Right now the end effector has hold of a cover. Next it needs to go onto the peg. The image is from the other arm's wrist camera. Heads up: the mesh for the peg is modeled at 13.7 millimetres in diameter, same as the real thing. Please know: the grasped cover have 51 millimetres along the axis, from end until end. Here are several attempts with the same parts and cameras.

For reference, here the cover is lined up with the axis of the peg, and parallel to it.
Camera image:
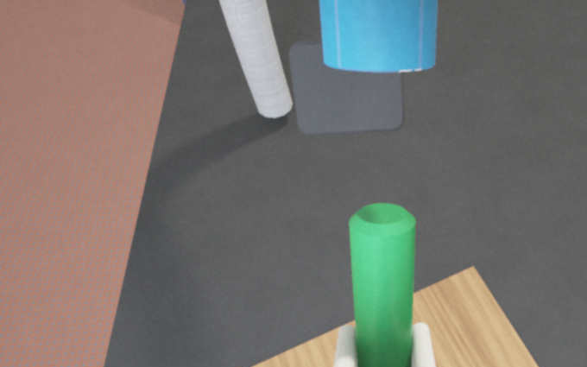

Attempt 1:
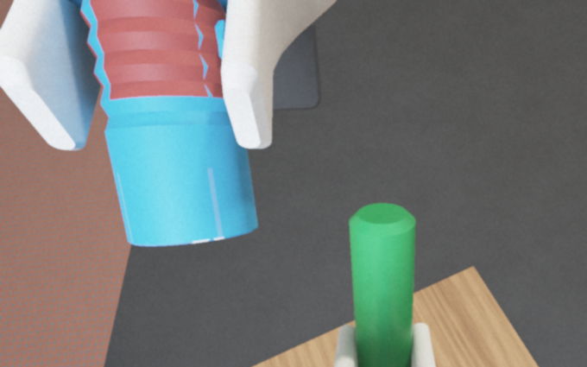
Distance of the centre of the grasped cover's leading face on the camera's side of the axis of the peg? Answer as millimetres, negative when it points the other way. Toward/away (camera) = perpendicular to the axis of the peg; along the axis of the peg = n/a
10.3

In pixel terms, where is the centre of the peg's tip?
(382, 213)

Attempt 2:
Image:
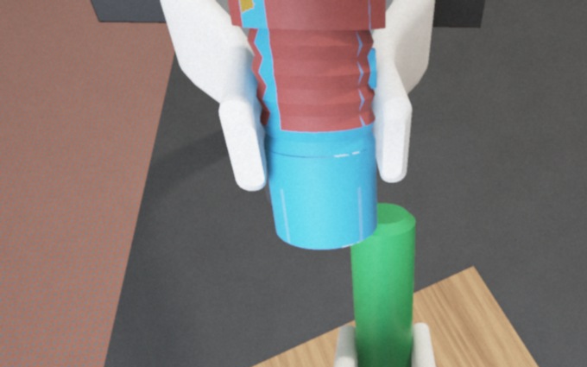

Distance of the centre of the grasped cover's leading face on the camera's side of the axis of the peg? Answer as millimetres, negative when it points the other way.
5.2

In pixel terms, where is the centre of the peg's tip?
(382, 213)

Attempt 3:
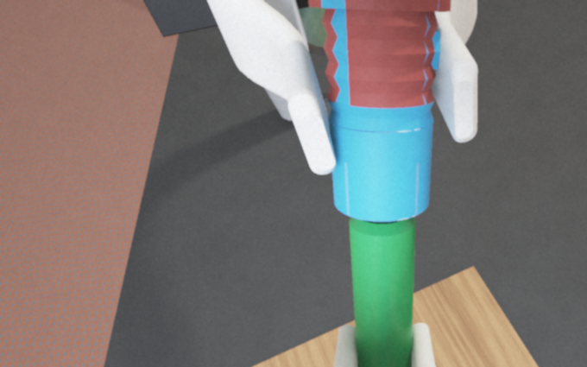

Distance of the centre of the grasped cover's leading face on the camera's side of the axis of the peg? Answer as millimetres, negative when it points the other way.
0.0

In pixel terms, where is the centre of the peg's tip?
(382, 213)

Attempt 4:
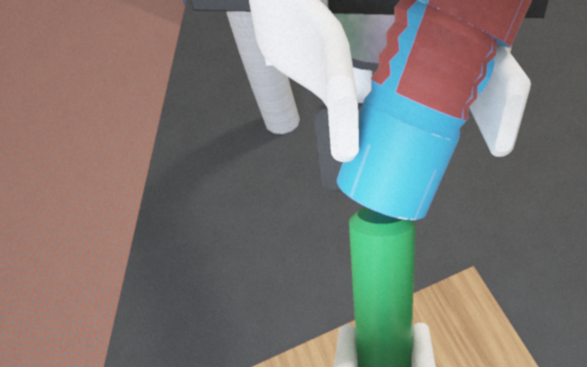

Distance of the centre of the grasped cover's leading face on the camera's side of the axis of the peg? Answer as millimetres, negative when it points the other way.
0.0

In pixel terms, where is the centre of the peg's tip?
(382, 213)

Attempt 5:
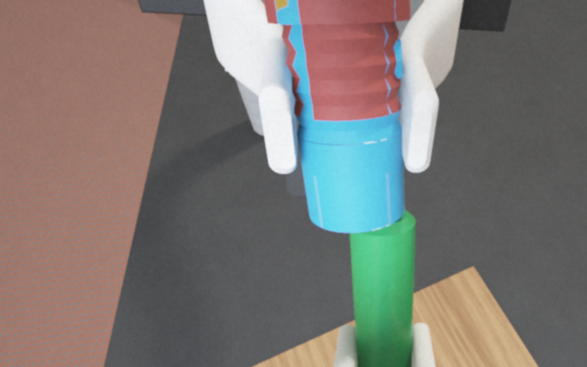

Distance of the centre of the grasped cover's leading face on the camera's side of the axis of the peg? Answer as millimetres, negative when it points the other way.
0.6

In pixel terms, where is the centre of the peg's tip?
(382, 213)

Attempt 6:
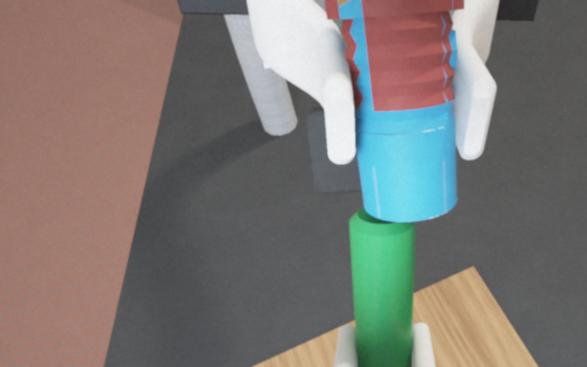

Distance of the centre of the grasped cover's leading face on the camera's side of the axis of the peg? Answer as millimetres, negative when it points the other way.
-1.0

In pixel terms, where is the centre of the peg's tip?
(382, 213)

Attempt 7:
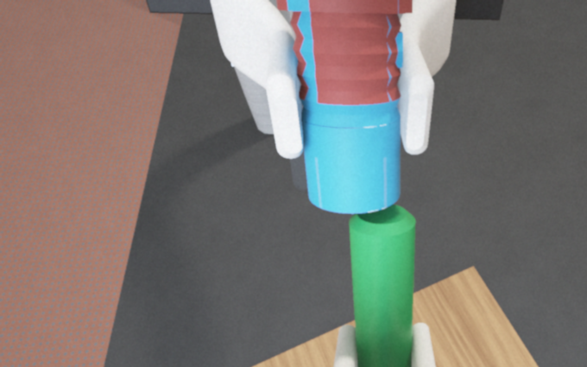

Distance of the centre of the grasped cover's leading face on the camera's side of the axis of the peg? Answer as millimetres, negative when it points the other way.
-5.1

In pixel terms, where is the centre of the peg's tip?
(382, 213)
